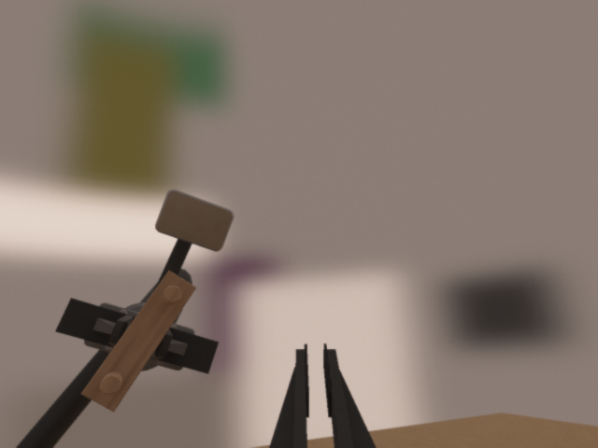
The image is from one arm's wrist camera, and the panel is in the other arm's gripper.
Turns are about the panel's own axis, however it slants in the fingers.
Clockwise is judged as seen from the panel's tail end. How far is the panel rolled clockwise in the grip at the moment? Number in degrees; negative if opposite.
-14
